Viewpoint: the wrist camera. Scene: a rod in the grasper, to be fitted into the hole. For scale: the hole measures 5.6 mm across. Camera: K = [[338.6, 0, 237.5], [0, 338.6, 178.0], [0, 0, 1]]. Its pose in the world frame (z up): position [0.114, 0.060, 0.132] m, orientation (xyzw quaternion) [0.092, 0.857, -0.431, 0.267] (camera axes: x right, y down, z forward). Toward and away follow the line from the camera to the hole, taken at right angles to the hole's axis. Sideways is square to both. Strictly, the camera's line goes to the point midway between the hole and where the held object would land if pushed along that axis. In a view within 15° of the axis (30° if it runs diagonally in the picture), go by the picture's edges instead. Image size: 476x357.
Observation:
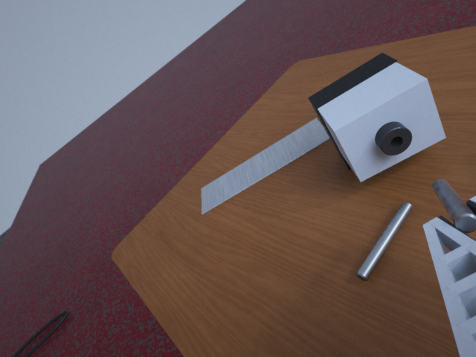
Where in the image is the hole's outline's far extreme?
(400, 145)
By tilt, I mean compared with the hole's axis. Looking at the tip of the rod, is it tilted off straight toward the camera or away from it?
Away
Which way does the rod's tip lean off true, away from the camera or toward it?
Away
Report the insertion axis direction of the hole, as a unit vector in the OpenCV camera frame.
[-0.07, -0.54, 0.84]
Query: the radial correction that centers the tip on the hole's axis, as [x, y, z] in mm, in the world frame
[-0.5, -0.1, -0.1]
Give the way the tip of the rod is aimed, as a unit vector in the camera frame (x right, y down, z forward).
[0.38, -0.21, 0.90]
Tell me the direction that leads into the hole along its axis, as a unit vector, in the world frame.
[0.17, -0.99, 0.00]
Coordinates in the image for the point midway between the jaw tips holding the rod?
(456, 215)
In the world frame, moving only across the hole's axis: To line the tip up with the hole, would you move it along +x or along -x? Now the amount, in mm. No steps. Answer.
-x, 0.5 mm
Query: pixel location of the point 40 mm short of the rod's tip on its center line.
(464, 220)
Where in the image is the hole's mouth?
(396, 142)
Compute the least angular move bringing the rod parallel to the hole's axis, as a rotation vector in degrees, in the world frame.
[-30, -5, 12]
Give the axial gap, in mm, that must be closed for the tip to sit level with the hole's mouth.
35.7 mm
